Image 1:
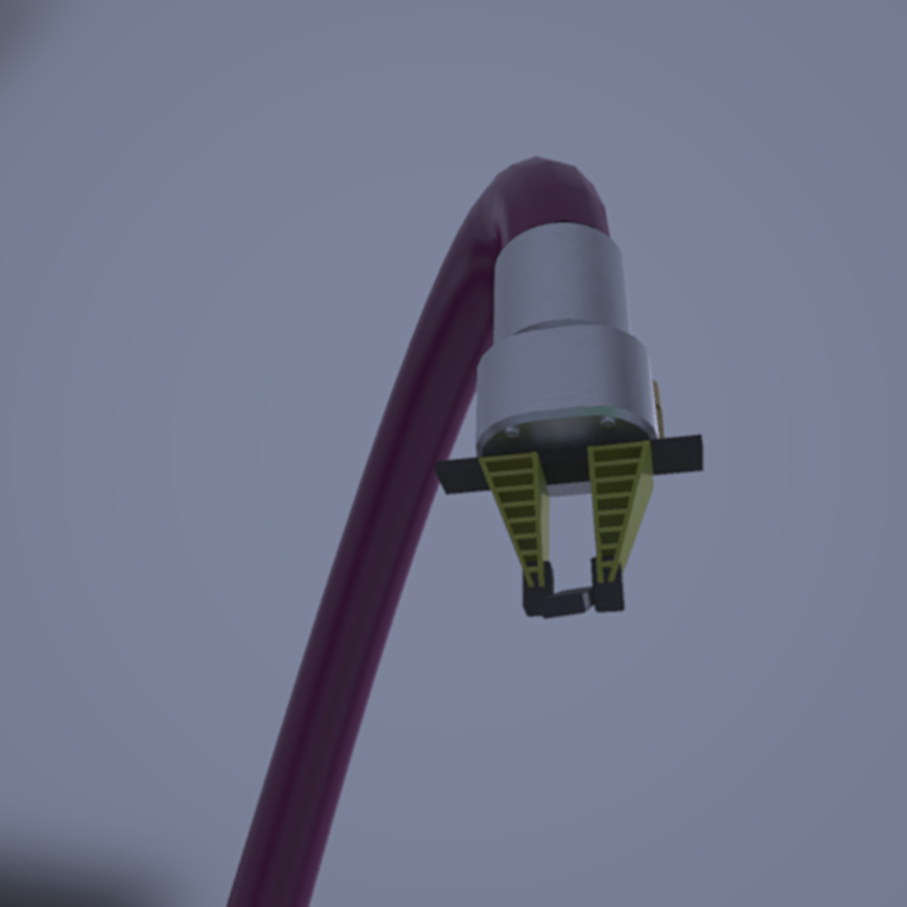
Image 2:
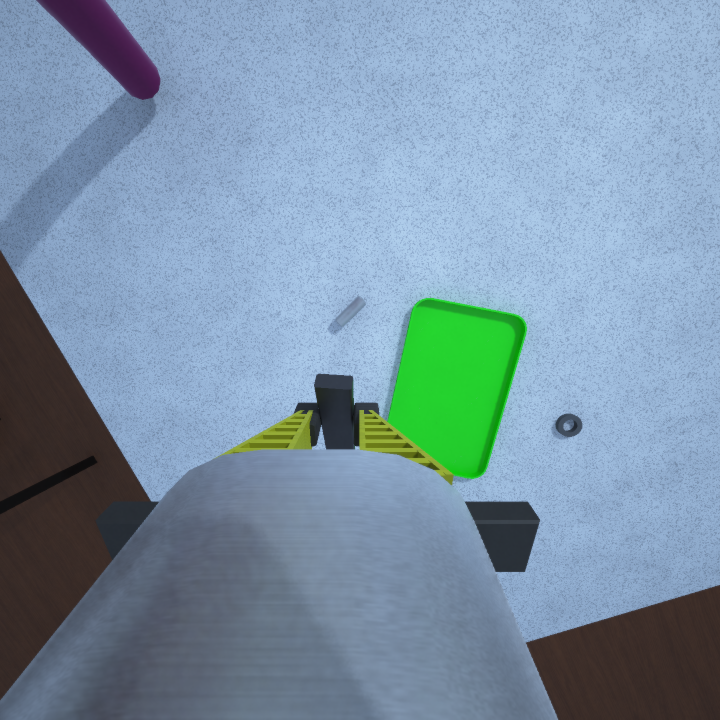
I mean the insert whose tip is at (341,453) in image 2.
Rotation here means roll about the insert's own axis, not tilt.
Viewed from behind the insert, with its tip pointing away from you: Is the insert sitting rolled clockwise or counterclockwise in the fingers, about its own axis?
clockwise

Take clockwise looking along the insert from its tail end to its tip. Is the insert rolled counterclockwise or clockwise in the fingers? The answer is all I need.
clockwise

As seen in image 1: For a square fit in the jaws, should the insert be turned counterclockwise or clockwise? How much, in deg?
clockwise, 4.8 deg

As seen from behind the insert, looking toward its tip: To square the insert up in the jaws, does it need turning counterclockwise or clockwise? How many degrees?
counterclockwise, 4.8 deg
